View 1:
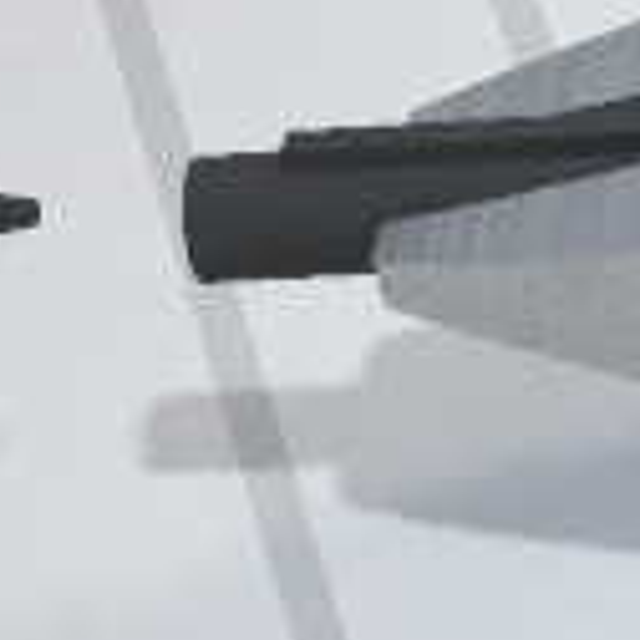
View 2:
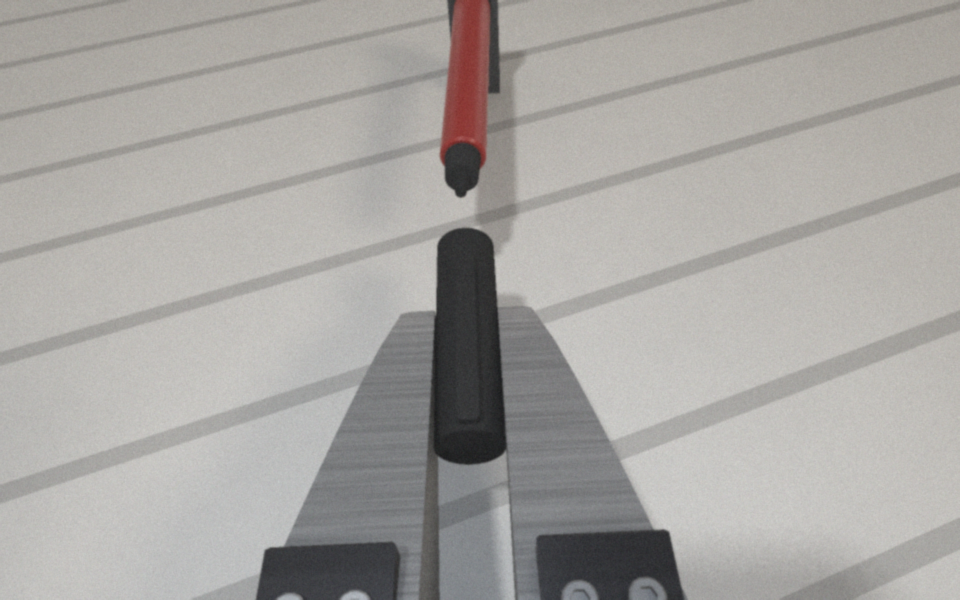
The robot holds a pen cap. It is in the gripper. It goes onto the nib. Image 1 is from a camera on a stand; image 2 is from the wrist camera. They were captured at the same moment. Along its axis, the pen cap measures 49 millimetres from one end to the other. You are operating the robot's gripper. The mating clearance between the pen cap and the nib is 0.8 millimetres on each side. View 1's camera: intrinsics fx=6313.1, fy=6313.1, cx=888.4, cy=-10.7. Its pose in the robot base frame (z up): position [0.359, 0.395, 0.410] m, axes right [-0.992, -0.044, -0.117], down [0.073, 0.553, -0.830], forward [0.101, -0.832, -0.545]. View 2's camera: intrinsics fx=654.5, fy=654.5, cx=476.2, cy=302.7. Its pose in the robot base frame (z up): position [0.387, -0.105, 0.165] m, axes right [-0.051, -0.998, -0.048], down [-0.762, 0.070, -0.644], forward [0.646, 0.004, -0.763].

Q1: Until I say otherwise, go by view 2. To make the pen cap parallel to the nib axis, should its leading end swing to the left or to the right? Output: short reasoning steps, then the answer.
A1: Leading end at [465, 247]
30 mm back along its center line: [468, 358]
If it were straight, that would be at [459, 358]
The difference has a component of 8.2 px to the right
At about 5.23 px/mm, that's 8.2 / 5.23 = 1.6 mm
Its tail end leans asin(1.6 / 30) = 3° that way, so its leading end points to the left
Answer: Right
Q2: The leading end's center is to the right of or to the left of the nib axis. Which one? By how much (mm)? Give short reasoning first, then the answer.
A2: Leading end at [465, 247], nib at [460, 193]
Gap along the axis ≈ 15.4 mm
Pushed straight on, it lands at [467, 201]
Its miss has a component of 7.4 px to the right
Scale that way ≈ 4.26 px/mm
Offset = 7.4 / 4.26 = 1.7 mm
Answer: 1.7 mm right
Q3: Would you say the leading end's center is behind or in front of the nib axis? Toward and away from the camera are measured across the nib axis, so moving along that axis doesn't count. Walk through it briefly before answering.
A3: View 2: leading end at [465, 247], nib at [460, 193]
View 1: leading end at [197, 219], nib at [36, 212]
Let g be the gap along the axis, d the offset away from view 2's camera, and s the offset to the right in view 2
s ≈ 1.7 mm
In view 2 it looks 11.7 mm out along the axis: 0.65 g + 0.76 d - 0.01 s = 11.7
In view 1 it looks 15.5 mm out along the axis: 0.96 g + 0.14 d + 0.26 s = 15.5
Solving: g = 15.4 mm, d = 2.3 mm
Answer: Behind
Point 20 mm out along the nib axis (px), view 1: [235, 207]
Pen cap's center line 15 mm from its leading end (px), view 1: [347, 211]
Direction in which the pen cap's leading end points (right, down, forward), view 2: [-0.03, -0.76, 0.65]
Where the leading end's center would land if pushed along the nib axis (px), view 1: [44, 223]
